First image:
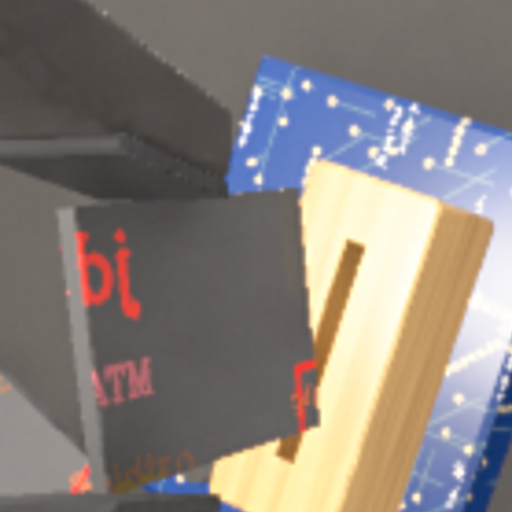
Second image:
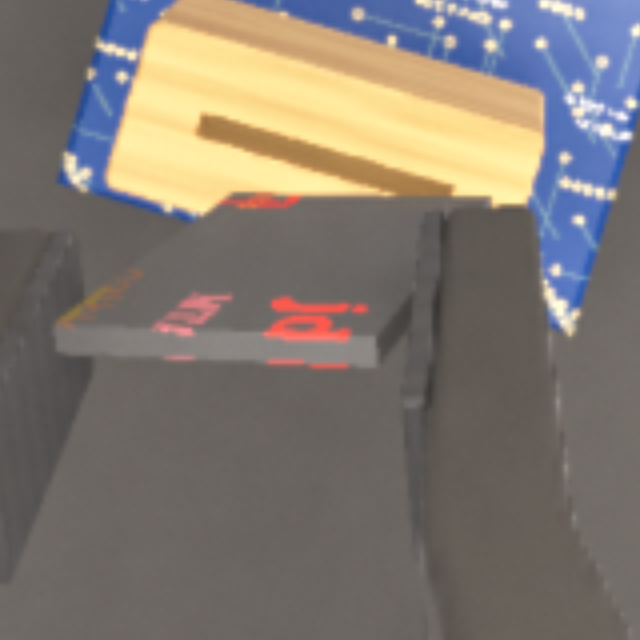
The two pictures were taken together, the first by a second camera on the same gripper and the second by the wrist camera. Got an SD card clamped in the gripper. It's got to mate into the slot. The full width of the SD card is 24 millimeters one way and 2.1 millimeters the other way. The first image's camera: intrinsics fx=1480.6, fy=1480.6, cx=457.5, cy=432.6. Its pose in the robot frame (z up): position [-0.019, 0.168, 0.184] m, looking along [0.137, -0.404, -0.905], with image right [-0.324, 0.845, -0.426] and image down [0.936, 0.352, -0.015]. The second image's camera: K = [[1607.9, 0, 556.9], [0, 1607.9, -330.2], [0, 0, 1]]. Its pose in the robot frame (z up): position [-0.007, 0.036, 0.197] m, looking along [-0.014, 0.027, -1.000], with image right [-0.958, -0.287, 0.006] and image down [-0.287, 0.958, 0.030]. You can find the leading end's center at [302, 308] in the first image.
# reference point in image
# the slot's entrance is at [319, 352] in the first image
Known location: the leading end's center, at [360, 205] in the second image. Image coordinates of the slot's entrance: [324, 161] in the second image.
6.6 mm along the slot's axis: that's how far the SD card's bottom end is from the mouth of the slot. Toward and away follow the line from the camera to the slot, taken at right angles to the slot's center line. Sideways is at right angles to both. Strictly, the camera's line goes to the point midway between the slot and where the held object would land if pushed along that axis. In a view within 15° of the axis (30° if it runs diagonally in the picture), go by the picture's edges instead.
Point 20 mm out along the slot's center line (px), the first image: [209, 339]
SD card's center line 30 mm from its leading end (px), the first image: [99, 351]
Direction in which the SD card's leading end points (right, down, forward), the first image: [0.48, -0.19, 0.86]
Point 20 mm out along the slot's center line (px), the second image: [289, 245]
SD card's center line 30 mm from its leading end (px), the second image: [222, 335]
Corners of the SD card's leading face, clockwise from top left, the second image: [233, 191], [491, 196], [492, 220], [234, 215]
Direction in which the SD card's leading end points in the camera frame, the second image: [0.21, 0.02, 0.98]
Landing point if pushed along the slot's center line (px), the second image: [369, 179]
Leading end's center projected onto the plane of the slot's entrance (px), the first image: [335, 314]

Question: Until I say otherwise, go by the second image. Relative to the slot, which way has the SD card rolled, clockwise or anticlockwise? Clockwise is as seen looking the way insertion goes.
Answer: Anticlockwise
